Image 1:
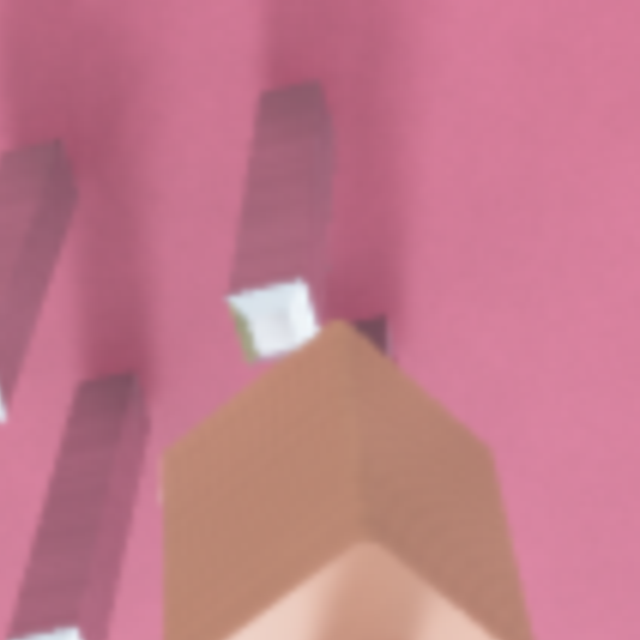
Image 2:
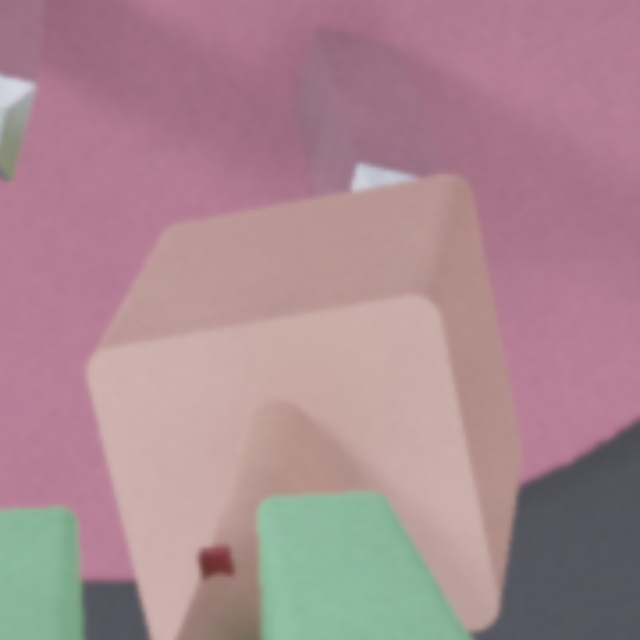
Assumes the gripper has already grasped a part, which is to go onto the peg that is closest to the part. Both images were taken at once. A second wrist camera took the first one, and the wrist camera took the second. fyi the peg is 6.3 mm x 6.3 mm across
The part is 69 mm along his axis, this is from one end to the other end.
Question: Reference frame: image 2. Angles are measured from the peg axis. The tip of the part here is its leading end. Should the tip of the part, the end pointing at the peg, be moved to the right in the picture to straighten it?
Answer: No
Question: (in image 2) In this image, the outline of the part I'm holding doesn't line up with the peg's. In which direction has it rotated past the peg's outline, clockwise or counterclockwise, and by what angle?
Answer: Counterclockwise, 28°.
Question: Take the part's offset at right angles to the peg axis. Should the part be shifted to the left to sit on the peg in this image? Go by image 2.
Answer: No
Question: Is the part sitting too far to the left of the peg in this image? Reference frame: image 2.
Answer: Yes
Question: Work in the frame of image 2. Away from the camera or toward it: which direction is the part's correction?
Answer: Toward the camera.
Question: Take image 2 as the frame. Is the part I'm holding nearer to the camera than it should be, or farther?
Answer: It's farther than it should be.
